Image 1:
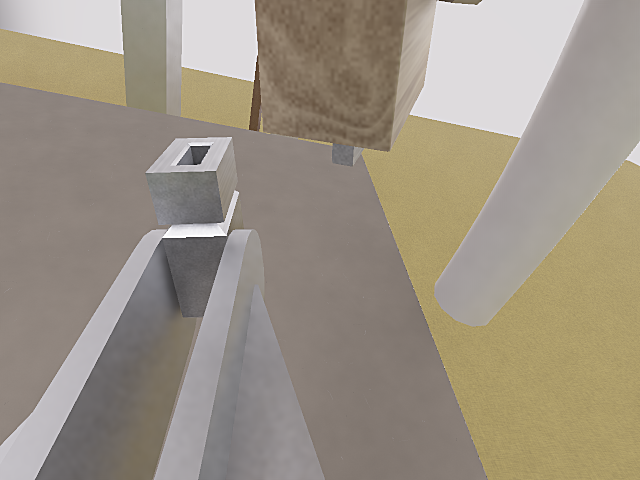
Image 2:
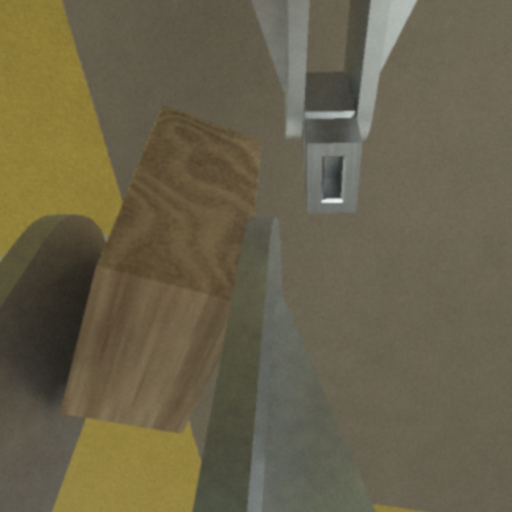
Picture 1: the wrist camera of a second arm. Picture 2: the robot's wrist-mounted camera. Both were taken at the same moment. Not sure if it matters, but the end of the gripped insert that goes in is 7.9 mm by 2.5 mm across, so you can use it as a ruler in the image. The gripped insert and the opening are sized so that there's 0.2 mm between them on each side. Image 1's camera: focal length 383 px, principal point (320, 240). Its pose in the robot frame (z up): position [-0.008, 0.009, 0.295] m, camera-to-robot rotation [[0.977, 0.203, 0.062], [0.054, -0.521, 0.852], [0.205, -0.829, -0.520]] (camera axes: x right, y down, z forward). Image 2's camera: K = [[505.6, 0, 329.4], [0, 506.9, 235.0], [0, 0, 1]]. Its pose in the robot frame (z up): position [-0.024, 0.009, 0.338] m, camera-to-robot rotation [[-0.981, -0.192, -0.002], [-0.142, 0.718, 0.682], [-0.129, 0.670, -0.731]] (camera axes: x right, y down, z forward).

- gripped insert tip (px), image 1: (351, 151)
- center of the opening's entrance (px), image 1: (193, 152)
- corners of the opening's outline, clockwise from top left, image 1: (189, 143), (210, 142), (198, 163), (174, 164)
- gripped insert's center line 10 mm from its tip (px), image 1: (357, 66)
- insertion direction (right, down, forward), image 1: [0.01, 0.85, 0.52]
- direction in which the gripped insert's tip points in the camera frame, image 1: [-0.01, 0.79, 0.62]
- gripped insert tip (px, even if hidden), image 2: (195, 169)
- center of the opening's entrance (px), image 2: (333, 180)
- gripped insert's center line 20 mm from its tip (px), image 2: (173, 258)
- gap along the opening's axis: 0.6 mm
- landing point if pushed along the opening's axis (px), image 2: (196, 167)
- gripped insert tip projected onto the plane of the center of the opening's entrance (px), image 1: (351, 156)

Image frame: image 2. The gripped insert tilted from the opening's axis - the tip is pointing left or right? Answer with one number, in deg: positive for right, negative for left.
1

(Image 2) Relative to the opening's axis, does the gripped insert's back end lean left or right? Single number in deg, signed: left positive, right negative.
1

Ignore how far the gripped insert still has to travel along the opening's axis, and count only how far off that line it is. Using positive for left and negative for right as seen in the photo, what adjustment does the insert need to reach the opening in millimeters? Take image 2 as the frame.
-20.4 mm

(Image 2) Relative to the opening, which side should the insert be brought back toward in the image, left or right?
Right

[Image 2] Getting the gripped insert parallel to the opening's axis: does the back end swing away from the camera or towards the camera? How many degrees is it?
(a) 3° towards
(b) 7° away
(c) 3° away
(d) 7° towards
b

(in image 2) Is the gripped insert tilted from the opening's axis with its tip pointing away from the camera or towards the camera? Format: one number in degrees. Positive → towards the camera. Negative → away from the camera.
-7

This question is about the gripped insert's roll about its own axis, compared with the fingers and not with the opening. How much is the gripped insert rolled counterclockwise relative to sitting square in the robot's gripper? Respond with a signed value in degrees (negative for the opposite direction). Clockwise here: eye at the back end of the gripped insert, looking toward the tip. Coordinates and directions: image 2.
-24

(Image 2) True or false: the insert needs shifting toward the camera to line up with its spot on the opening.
False

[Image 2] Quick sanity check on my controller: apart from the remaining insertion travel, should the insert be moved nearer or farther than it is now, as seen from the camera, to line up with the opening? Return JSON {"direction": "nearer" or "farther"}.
{"direction": "farther"}

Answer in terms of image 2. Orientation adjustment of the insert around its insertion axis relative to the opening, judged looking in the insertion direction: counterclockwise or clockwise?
counterclockwise

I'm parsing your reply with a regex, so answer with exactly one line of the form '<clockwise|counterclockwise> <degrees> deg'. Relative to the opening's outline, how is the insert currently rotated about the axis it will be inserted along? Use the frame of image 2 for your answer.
clockwise 24 deg
